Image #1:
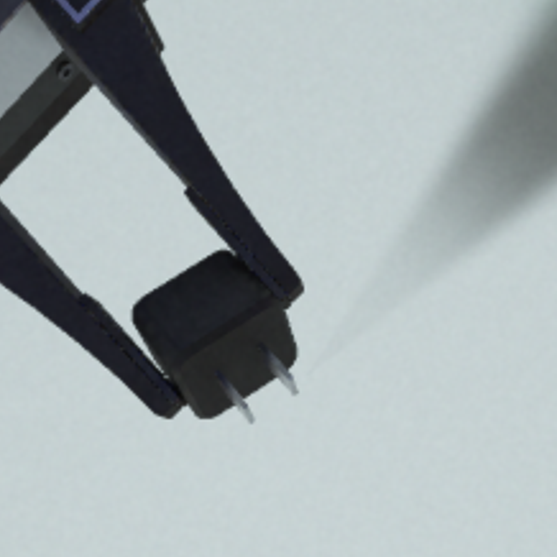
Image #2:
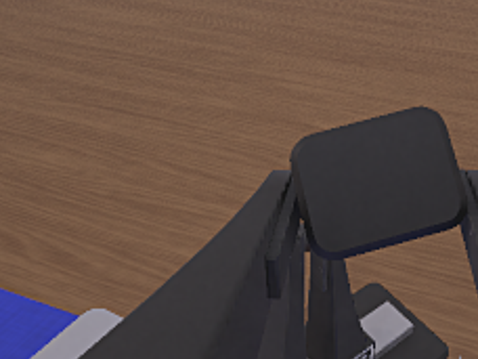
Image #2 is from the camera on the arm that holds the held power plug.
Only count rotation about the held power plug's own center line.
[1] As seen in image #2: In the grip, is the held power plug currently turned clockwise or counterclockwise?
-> counterclockwise
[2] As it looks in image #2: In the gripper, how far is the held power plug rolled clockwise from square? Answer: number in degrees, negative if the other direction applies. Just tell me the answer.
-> -15
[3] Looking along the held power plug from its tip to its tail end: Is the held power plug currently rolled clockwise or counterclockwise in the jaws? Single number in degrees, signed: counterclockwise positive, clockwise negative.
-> -15
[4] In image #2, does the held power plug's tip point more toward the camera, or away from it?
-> away
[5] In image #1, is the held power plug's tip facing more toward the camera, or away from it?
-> toward
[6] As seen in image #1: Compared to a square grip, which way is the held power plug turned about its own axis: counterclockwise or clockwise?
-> clockwise
